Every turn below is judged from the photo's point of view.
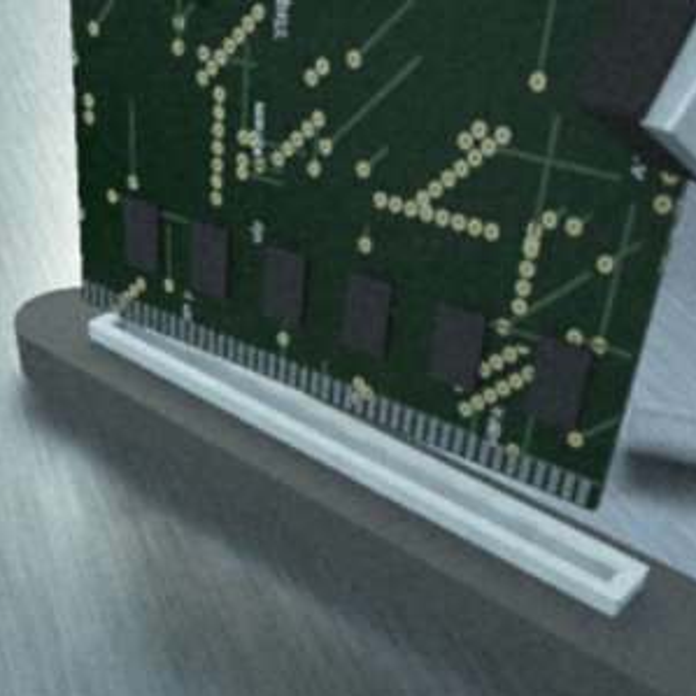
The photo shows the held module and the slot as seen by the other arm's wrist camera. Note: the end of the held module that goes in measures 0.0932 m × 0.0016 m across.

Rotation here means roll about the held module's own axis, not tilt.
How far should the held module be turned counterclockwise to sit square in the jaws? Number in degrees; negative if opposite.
-14

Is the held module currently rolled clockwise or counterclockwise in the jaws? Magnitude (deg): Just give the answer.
Counterclockwise, 14°
